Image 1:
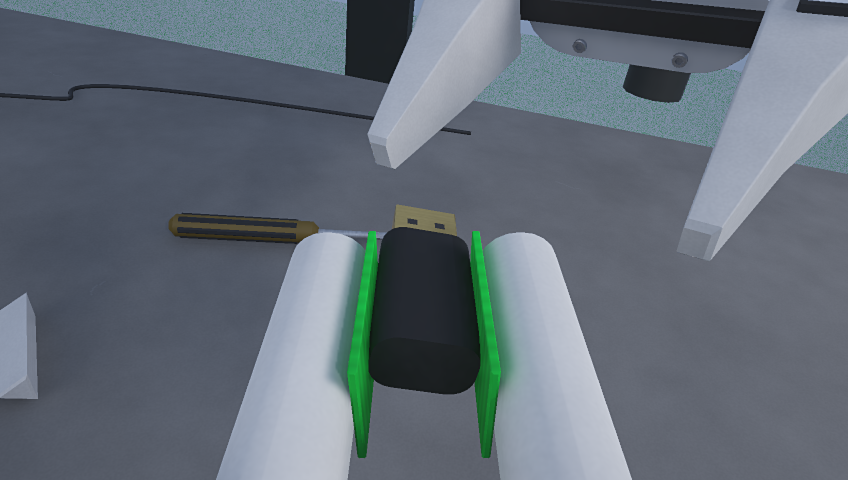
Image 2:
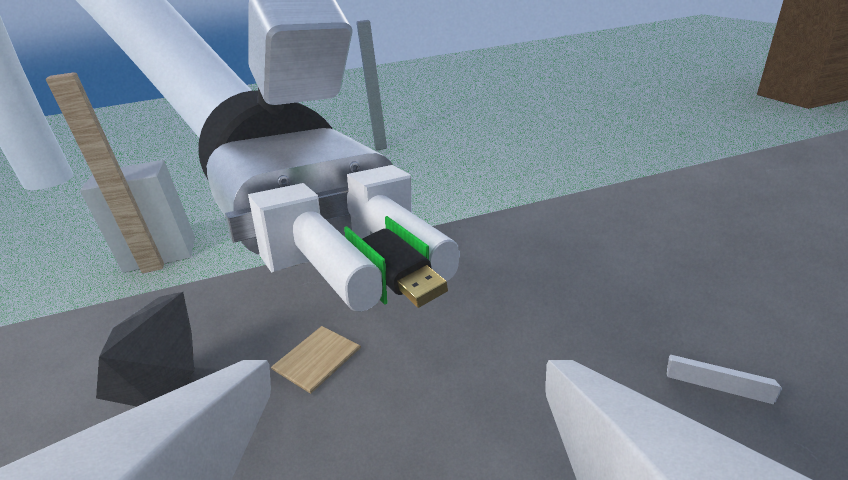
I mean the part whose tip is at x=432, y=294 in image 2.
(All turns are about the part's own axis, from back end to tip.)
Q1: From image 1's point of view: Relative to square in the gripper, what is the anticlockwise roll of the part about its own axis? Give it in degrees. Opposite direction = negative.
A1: -11.4
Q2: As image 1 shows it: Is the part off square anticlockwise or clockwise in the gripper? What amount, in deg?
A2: Clockwise, 11.4°
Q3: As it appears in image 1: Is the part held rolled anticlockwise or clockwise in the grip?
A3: Clockwise
